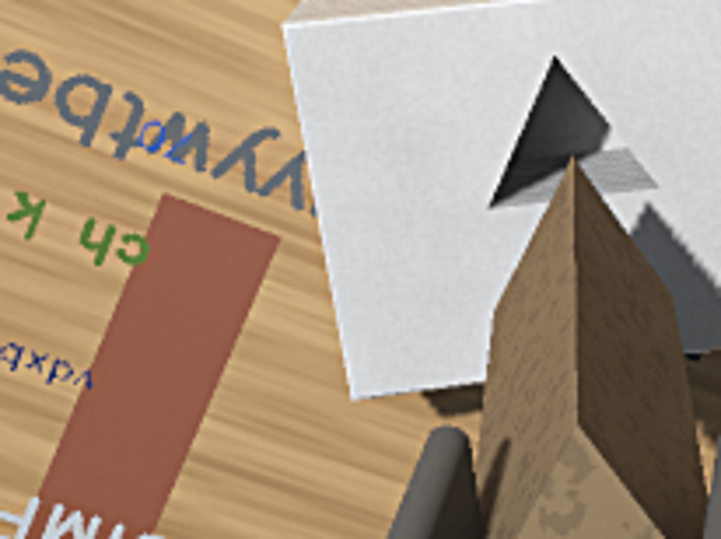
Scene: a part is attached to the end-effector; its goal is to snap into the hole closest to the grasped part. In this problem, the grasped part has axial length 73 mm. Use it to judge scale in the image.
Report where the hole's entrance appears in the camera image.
[567, 151]
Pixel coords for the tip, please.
[580, 255]
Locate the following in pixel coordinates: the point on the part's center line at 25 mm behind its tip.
[582, 334]
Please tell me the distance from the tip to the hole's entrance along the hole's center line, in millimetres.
21.6
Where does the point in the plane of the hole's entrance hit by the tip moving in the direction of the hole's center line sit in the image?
[579, 201]
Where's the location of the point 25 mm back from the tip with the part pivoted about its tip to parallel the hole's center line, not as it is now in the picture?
[582, 334]
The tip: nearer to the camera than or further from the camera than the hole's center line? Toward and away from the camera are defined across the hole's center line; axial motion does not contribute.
Further
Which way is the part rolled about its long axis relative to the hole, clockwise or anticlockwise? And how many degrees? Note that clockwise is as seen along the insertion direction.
3° clockwise
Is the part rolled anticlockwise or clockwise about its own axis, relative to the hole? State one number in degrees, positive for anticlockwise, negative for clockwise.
-3
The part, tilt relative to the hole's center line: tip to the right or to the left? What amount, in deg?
0°
